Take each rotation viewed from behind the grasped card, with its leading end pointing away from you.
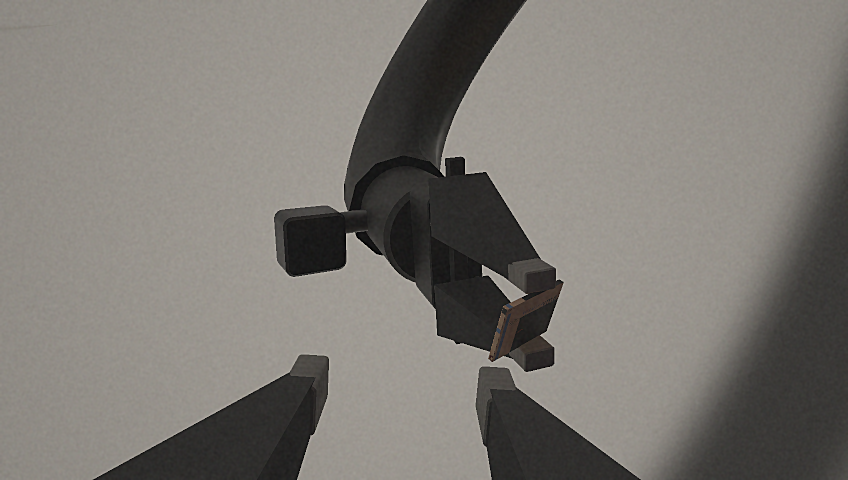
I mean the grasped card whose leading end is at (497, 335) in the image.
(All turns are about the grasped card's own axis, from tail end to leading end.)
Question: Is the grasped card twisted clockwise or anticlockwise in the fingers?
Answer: Anticlockwise
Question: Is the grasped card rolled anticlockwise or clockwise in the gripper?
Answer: Anticlockwise
